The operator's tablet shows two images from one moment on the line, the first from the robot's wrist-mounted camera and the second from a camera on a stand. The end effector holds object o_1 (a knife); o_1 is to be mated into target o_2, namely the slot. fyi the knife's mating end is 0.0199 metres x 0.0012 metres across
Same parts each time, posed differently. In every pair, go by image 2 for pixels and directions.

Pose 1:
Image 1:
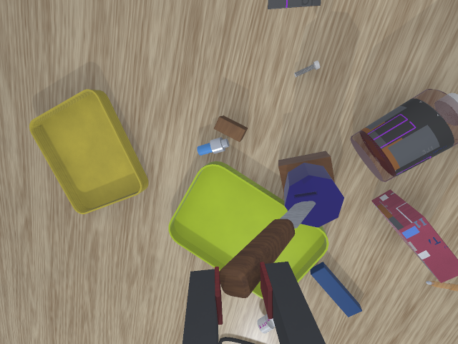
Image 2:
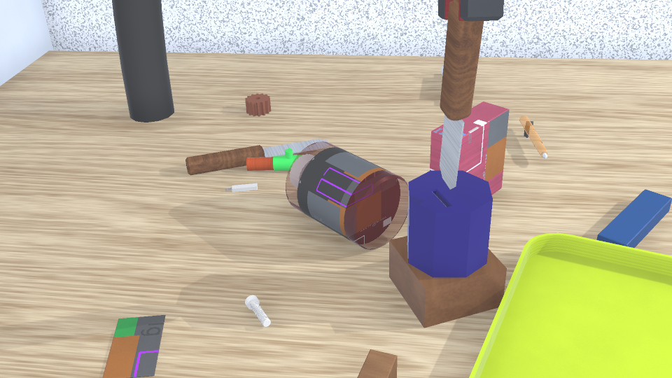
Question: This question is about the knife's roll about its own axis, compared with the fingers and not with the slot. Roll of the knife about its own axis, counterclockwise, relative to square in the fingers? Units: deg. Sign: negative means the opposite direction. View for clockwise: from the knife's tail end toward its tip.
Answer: 11
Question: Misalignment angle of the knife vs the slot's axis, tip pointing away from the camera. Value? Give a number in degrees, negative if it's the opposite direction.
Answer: 21
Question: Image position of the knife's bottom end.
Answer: [446, 183]
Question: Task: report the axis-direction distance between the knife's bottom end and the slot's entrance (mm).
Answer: 9.9 mm

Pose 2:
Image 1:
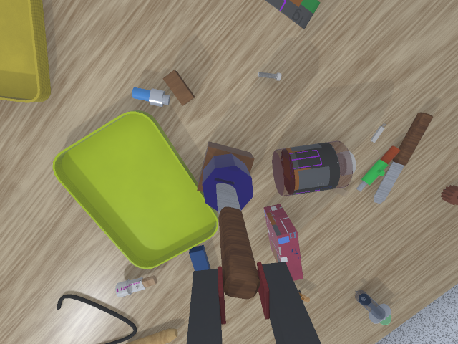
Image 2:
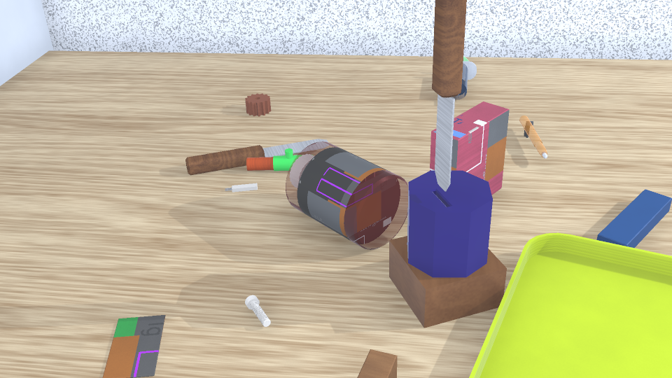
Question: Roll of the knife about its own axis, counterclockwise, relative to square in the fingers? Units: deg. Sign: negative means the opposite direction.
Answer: -19
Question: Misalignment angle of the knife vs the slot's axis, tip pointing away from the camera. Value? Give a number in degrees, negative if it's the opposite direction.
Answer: 0
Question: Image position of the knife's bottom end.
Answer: [441, 187]
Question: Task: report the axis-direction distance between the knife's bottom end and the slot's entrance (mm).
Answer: 7.7 mm

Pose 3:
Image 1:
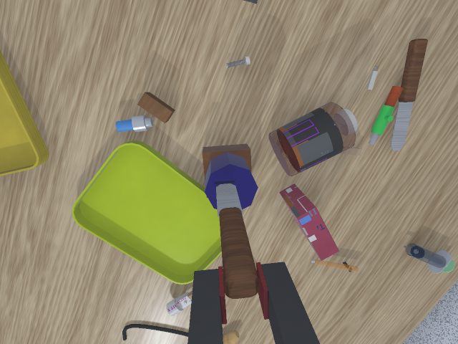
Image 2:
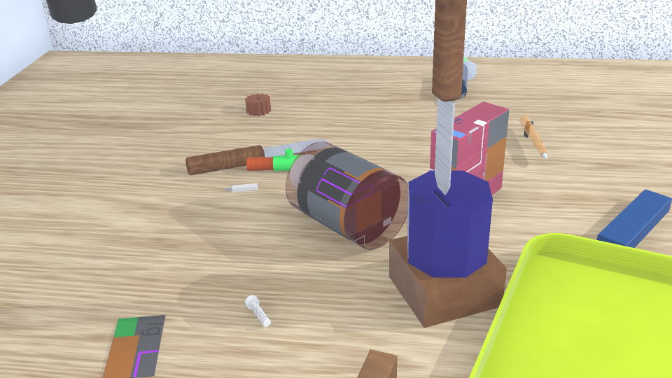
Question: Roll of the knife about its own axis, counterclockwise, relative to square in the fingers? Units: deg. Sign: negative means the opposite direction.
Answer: 0
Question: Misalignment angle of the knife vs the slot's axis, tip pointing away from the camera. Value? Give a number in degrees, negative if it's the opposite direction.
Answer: 0
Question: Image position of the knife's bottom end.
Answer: [441, 190]
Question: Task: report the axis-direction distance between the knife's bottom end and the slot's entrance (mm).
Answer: 5.2 mm
